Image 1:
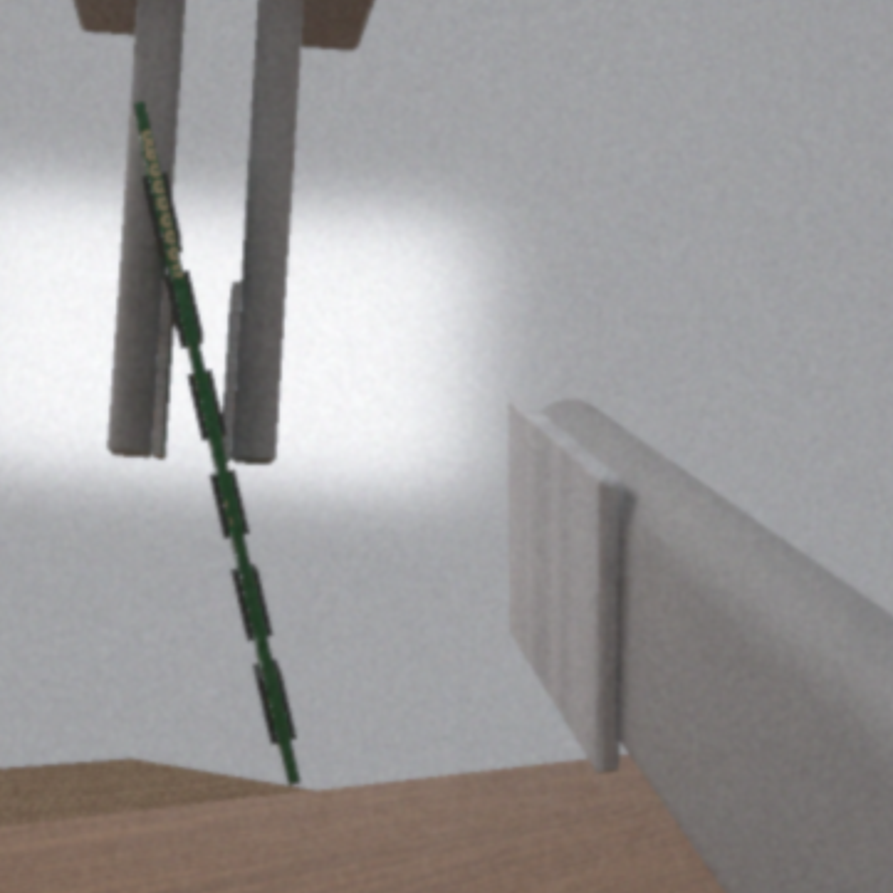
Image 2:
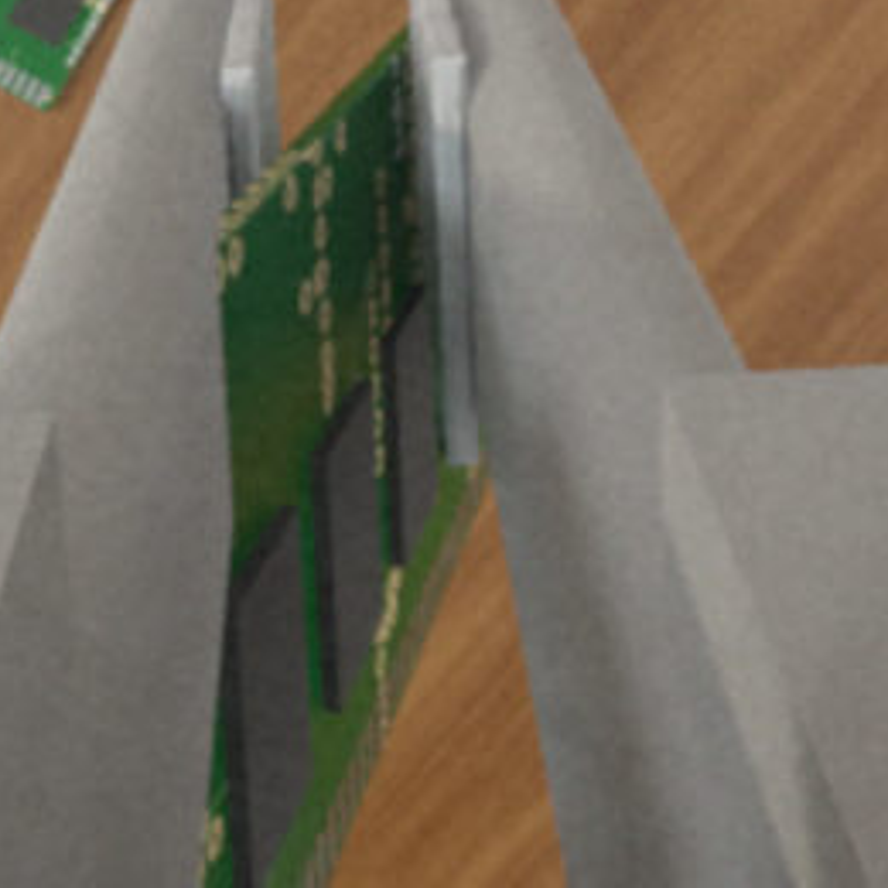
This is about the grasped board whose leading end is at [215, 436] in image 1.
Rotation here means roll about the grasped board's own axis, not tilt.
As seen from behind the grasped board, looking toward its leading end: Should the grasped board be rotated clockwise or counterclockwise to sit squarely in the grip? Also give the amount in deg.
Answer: 16.5° counterclockwise
